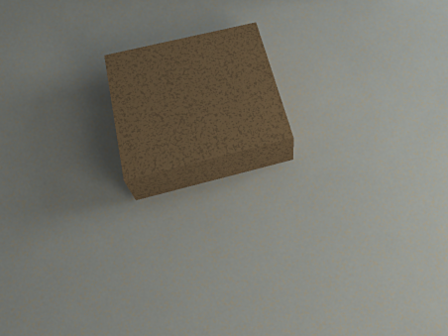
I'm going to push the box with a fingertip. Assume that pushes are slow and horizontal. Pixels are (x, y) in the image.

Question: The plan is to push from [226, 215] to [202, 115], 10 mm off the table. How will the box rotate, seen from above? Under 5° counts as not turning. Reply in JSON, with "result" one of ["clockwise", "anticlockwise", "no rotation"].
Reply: {"result": "no rotation"}

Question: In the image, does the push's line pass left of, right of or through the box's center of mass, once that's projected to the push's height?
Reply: Through it

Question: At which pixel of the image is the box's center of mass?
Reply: [198, 107]
